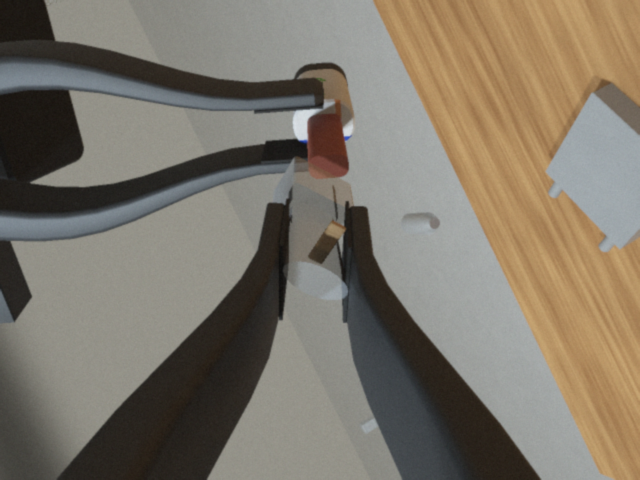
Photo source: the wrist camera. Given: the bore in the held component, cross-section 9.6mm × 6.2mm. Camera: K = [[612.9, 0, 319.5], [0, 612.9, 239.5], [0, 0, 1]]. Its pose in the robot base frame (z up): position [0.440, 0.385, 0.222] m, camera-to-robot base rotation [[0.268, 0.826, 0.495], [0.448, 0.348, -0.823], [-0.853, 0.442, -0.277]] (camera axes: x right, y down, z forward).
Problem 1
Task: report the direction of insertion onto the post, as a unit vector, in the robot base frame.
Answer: [0.00, -0.90, -0.44]

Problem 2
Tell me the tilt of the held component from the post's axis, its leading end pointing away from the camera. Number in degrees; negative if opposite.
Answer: 0

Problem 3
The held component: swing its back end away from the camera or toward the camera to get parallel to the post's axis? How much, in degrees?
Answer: 0°

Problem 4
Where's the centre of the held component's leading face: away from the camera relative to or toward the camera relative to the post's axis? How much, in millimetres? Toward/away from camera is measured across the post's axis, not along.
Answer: Away, 0.1 mm

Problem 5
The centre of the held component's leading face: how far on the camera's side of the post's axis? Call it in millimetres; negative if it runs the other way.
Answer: -0.1
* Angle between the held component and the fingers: 3°

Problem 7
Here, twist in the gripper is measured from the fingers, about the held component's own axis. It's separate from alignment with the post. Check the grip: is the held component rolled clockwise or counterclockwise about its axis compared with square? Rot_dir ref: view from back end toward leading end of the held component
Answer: Clockwise
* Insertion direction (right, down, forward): [-0.03, -0.51, 0.86]

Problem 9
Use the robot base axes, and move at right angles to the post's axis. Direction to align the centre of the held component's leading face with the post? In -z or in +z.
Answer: -z

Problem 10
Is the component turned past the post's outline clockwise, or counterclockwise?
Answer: clockwise

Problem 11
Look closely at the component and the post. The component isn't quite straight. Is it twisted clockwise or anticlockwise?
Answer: clockwise
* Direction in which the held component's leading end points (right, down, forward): [-0.03, -0.51, 0.86]
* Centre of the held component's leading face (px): x=311, y=188
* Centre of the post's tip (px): x=328, y=166
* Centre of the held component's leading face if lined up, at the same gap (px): x=330, y=186
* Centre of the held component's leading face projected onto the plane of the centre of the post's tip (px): x=311, y=168
